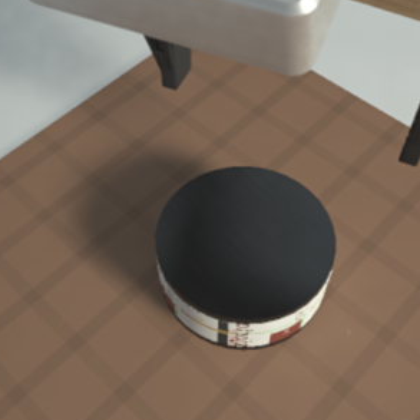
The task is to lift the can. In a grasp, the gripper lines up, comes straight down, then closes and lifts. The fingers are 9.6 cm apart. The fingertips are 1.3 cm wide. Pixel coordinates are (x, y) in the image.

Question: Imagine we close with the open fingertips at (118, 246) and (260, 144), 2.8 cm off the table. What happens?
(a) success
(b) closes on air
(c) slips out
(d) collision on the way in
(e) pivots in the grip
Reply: c
